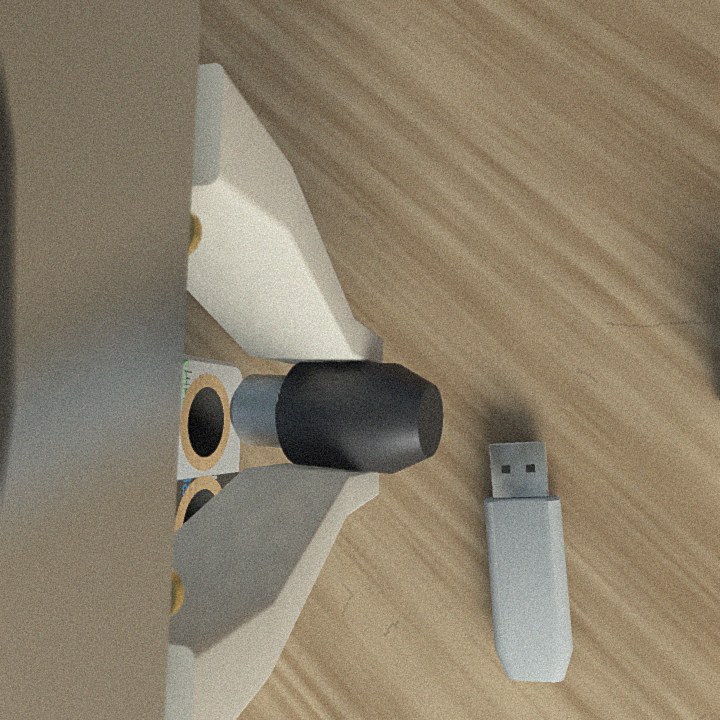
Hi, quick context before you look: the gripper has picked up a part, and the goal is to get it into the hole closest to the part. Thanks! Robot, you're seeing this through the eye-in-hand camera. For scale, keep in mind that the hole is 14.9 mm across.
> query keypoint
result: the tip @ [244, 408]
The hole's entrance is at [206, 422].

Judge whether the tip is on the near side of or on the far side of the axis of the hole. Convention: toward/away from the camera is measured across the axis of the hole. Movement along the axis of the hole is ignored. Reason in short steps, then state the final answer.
Tip at [244, 408], hole at [206, 422]
Gap along the axis ≈ 10.2 mm
Pushed straight in, it lands at [200, 407]
Its miss has a component of 7.2 px to the near side
Scale that way ≈ 2.48 px/mm
Offset = 7.2 / 2.48 = 2.9 mm
So: Near side
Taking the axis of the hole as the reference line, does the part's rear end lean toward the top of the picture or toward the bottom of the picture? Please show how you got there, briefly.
Tip at [244, 408]
30 mm back along its center line: [378, 417]
If it were straight, that would be at [385, 413]
The difference has a component of 4.4 px toward the bottom of the picture
At about 5.34 px/mm, that's 4.4 / 5.34 = 0.8 mm
Its rear end leans asin(0.8 / 30) = 2° that way, so its tip points toward the top of the picture
So: Down
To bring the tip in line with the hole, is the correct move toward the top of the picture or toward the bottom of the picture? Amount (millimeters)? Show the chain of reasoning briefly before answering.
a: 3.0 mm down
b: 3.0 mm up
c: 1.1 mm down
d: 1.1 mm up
Tip at [244, 408], hole at [206, 422]
Gap along the axis ≈ 10.2 mm
Pushed straight in, it lands at [200, 407]
Its miss has a component of 14.3 px toward the top of the picture
Scale that way ≈ 4.79 px/mm
Offset = 14.3 / 4.79 = 3.0 mm
So: a
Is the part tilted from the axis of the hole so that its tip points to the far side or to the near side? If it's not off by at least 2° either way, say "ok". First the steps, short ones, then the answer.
If it were straight, the part would be seen about 63° from end-on
It's seen about 55° from end-on
Its rear end leans 63 - 55 = 8° to the near side, so its tip points to the far side
So: Far side
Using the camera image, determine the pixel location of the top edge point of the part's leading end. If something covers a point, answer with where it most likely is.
[246, 384]
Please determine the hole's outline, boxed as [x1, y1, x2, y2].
[187, 387, 224, 457]
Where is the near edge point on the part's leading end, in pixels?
[229, 408]
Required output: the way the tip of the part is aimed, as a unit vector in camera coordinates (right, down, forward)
[-0.90, -0.02, 0.43]
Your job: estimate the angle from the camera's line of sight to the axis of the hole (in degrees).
60
